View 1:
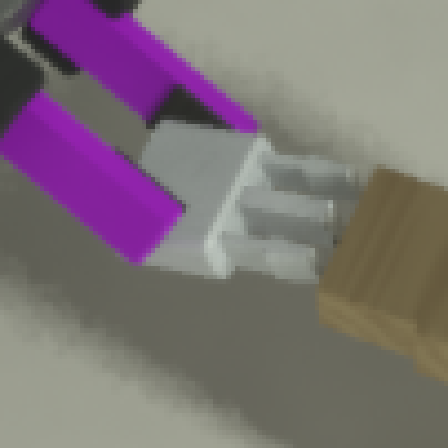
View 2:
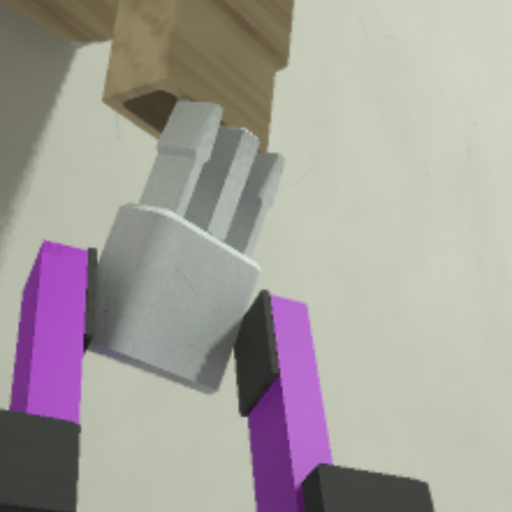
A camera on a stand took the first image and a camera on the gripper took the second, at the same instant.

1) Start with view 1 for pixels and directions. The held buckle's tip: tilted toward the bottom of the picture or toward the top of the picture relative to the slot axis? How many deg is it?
up, 8 degrees
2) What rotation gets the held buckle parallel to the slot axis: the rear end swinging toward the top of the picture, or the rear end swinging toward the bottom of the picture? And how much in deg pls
up, 8 degrees
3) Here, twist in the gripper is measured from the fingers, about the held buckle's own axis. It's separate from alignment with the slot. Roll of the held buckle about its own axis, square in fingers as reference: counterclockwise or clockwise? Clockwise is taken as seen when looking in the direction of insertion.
clockwise
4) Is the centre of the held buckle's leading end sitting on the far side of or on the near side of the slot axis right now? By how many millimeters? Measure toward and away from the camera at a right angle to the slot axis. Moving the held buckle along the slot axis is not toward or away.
near side, 8 mm
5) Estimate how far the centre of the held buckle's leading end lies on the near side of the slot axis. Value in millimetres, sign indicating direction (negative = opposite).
+8
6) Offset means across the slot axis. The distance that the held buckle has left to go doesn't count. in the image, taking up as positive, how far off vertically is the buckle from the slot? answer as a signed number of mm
+2 mm
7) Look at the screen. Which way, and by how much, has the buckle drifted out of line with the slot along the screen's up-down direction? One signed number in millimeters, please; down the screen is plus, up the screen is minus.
-2 mm
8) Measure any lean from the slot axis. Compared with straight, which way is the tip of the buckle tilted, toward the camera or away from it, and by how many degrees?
Toward the camera, 16°
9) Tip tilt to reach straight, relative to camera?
16° away from the camera.
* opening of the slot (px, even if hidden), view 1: [348, 244]
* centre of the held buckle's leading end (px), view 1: [336, 224]
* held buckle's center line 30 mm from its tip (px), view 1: [181, 196]
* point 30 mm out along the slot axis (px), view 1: [185, 185]
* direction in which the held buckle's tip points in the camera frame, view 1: [0.87, 0.14, -0.48]
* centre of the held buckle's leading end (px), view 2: [233, 130]
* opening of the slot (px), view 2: [187, 129]
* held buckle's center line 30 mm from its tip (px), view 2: [164, 317]
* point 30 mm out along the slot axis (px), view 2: [163, 313]
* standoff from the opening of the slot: 1 mm
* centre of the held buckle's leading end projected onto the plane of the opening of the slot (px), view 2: [234, 122]
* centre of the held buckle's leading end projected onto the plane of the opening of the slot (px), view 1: [343, 227]
